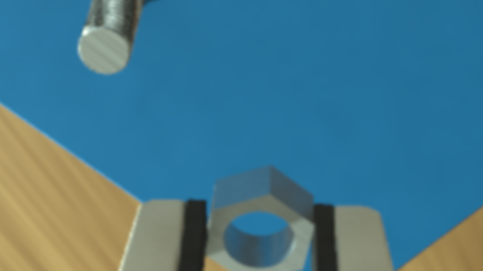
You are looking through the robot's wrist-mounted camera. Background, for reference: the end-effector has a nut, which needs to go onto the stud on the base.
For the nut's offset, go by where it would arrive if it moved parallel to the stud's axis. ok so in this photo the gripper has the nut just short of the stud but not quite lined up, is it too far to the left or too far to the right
too far to the right
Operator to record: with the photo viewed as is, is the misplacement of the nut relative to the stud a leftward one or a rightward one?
Rightward
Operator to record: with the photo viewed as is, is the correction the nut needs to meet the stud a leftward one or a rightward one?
Leftward
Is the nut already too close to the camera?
No
